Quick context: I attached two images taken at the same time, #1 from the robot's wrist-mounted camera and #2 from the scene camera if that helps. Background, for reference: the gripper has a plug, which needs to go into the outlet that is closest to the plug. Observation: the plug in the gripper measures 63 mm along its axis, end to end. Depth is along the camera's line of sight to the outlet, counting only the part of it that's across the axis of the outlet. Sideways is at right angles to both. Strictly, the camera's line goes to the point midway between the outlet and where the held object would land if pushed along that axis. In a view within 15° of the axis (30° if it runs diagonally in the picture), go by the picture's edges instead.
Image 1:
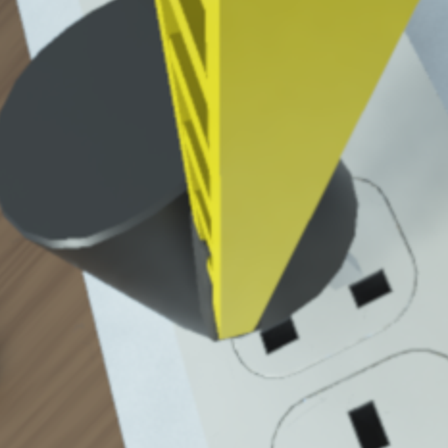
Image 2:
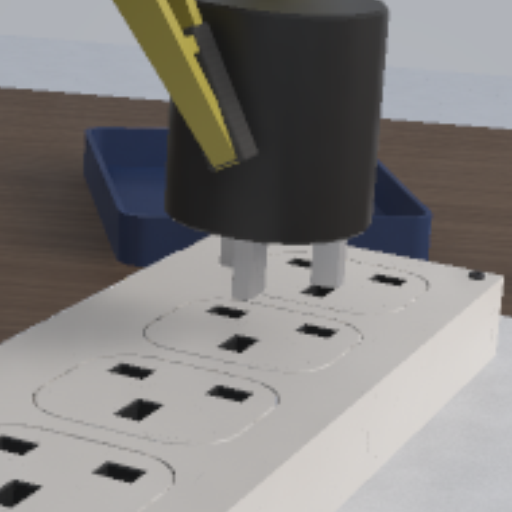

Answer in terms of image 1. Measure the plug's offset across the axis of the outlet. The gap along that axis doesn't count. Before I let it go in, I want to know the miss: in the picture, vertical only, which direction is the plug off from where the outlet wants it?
Down

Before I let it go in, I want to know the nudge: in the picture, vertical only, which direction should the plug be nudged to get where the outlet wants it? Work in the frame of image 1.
Up

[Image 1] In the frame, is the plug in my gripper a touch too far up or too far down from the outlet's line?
down
